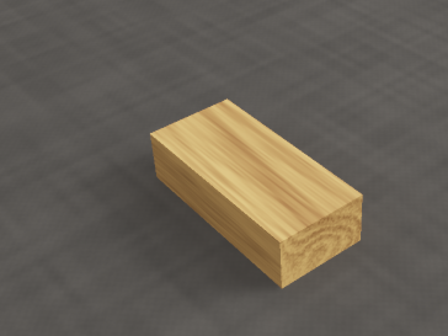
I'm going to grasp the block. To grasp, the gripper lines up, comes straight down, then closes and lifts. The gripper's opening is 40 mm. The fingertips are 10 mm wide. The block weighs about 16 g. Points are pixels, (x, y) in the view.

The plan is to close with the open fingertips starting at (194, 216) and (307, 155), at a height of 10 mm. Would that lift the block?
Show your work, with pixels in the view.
Way in: clear.
The fingers overlap it by 6 mm from their tips.
Width at the pads: 26 mm
Once gripped, the pads press on it head-on.
Weight: about 16 g
Center of mass: (252, 185), 2 mm horizontally from the middle of where it's gripped
The pads can hold that.
Answer: Yes.
